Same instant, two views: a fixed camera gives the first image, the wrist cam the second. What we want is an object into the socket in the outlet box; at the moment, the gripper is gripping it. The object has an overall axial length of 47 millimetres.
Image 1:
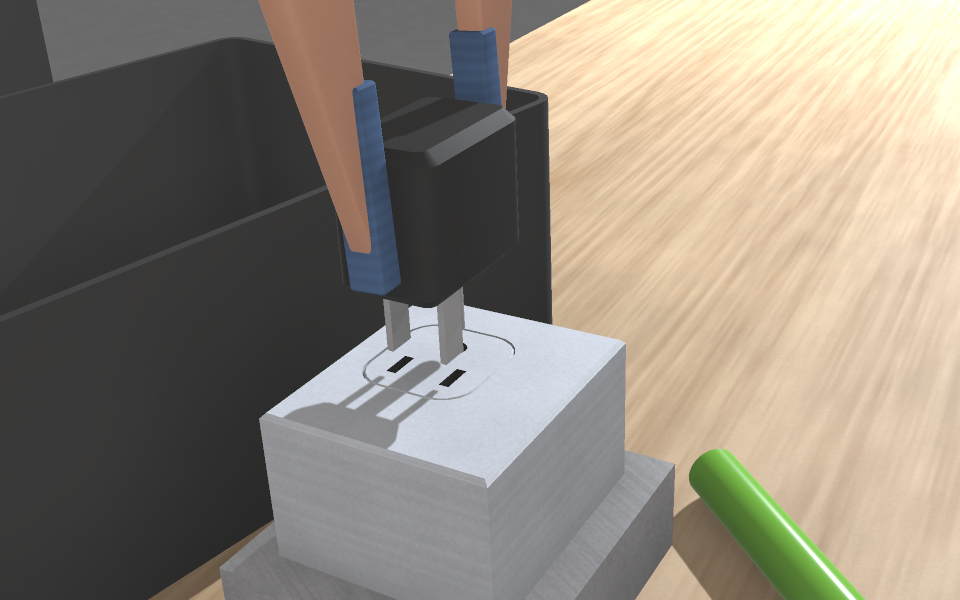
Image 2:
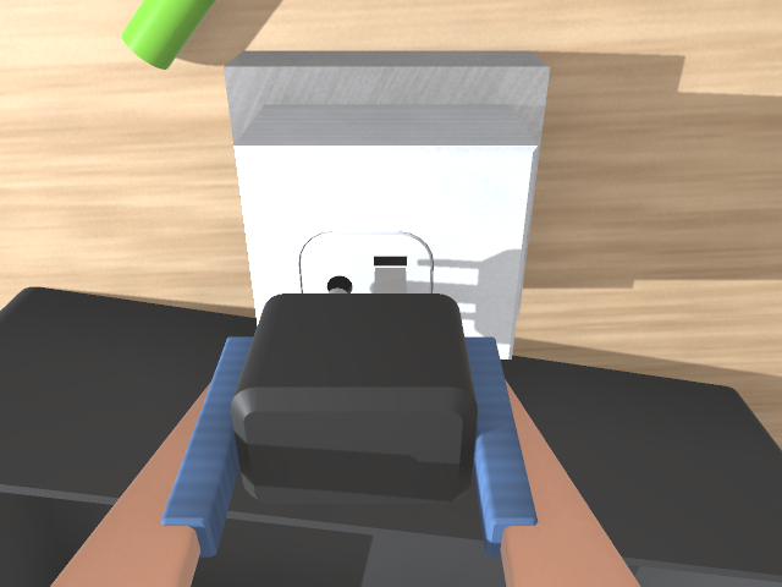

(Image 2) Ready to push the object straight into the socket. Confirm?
Yes. It's lined up and straight, so slide it straight in.
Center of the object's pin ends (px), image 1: (439, 341)
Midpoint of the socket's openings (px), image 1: (439, 360)
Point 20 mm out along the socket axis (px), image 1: (433, 272)
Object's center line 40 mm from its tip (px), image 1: (426, 156)
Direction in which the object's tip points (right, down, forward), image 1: [0.04, 0.90, 0.44]
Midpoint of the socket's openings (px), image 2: (366, 286)
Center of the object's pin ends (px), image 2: (366, 296)
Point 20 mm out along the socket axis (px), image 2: (363, 339)
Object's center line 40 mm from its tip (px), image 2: (357, 428)
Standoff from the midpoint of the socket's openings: 5 mm
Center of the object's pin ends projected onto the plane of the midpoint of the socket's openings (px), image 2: (366, 286)
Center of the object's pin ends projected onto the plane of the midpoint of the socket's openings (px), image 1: (440, 360)
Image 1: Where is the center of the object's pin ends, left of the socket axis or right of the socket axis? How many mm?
0 mm
